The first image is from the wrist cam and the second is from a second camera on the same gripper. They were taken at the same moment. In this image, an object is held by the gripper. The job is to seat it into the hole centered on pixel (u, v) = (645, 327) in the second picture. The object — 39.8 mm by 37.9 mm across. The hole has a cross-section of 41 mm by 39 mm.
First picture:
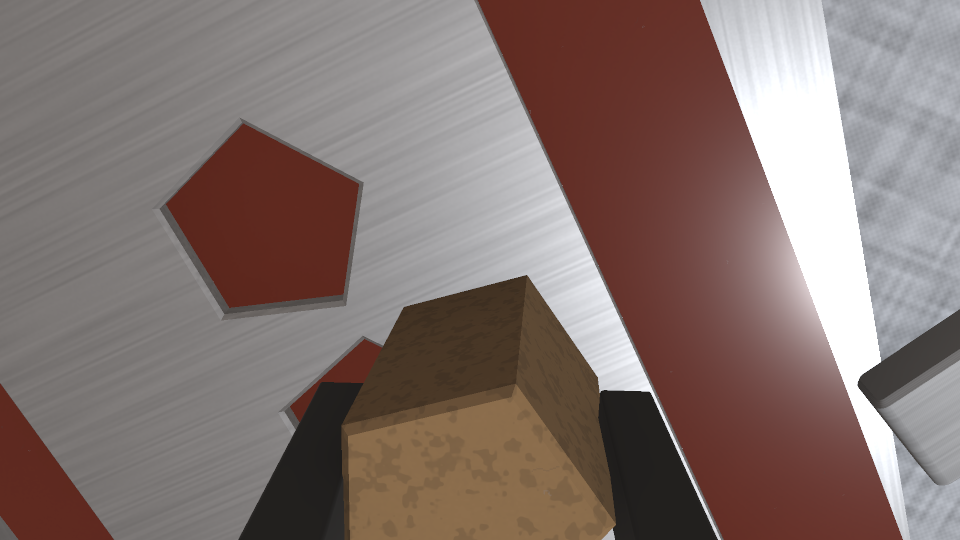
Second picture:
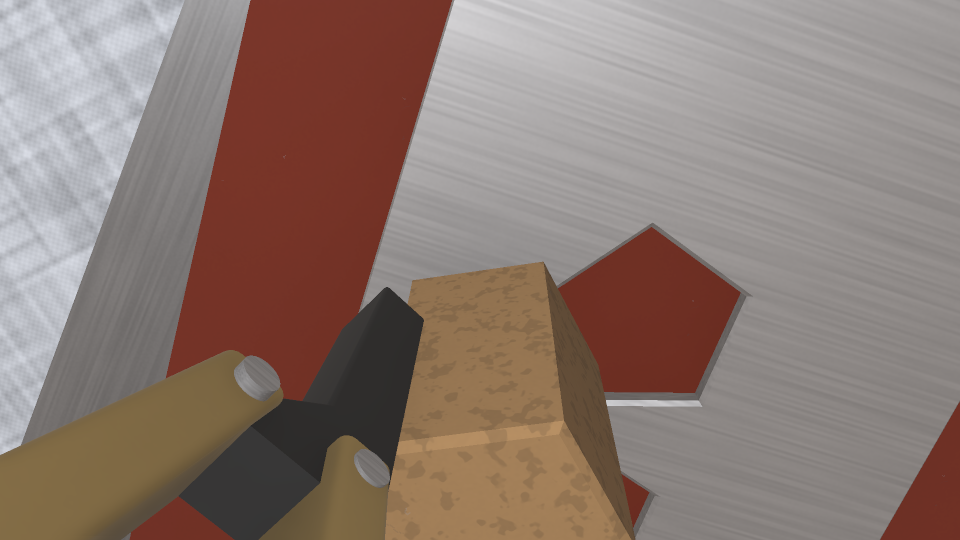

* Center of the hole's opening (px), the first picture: (381, 430)
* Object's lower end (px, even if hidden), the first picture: (490, 368)
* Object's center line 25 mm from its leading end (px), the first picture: (479, 425)
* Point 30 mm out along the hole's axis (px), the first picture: (360, 512)
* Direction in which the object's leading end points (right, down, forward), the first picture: [0.08, -0.27, 0.96]
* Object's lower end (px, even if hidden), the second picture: (491, 346)
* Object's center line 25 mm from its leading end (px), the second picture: (491, 420)
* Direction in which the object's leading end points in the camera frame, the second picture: [0.01, -0.41, 0.91]
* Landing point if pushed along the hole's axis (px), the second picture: (492, 321)
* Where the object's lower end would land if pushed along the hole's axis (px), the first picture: (490, 342)

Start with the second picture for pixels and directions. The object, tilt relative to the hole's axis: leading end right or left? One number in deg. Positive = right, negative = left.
1

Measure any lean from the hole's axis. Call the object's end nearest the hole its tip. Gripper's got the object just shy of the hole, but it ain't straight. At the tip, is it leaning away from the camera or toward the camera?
Toward

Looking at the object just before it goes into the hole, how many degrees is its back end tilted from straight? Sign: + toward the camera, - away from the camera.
-5°

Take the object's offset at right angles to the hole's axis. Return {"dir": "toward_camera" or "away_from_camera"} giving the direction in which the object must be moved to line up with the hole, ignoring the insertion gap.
{"dir": "away_from_camera"}

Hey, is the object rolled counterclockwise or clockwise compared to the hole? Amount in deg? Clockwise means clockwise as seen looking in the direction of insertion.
Clockwise, 27°

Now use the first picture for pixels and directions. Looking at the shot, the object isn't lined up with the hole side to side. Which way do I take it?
Left
